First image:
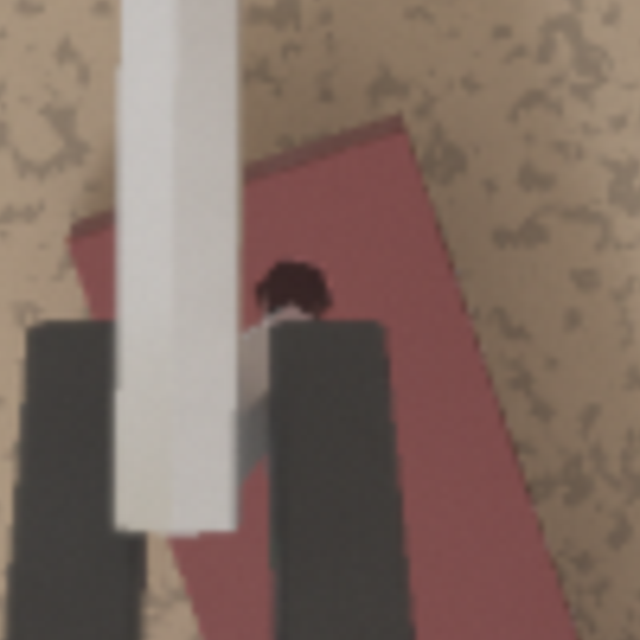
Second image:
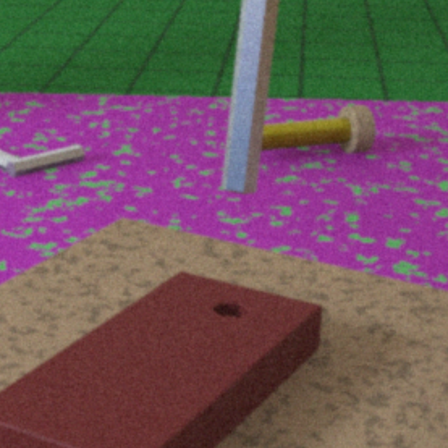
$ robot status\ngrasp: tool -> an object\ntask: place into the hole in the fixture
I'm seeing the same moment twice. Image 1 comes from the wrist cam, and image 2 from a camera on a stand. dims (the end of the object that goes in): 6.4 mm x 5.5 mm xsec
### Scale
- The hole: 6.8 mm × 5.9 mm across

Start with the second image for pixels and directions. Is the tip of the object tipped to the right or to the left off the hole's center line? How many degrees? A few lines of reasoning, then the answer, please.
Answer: Tip at [238, 190]
30 mm back along its center line: [258, 17]
If it were straight, that would be at [244, 19]
The difference has a component of 13.8 px to the right
At about 5.96 px/mm, that's 13.8 / 5.96 = 2.3 mm
Its tail end leans asin(2.3 / 30) = 4° that way, so its tip points to the left
Answer: 4° left
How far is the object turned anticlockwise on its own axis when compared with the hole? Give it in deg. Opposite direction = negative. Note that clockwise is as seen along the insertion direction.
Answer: -18
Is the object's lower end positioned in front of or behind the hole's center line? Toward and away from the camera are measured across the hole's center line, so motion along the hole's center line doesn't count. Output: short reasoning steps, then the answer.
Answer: The second image: tip at [238, 190], hole at [231, 308]
The first image: tip at [290, 346], hole at [293, 295]
Let g be the gap along the axis, d the offset away from the second image's camera, and s the offset to the right in the second image
s ≈ 0.5 mm
In the second image it looks 21.0 mm out along the axis: 0.9 g + 0.43 d = 21.0
In the first image it looks 3.9 mm out along the axis: 0.21 g - 0.68 d - 0.7 s = 3.9
Solving: g = 22.9 mm, d = 0.8 mm
Answer: Behind
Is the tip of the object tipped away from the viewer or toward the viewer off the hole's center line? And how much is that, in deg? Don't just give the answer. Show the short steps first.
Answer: If it were straight, the object would be seen about 71° from end-on
It's seen about 80° from end-on
Its tail end leans 80 - 71 = 9° away from the viewer, so its tip points toward the viewer
Answer: 9° toward
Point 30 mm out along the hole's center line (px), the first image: [293, 383]
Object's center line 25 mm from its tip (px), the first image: [266, 370]
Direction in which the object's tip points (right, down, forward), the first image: [0.11, 0.13, 0.99]
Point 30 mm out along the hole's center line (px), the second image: [236, 152]
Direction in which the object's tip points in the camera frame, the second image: [-0.10, 0.96, 0.27]
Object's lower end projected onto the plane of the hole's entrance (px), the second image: [234, 307]
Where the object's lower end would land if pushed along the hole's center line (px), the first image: [290, 284]
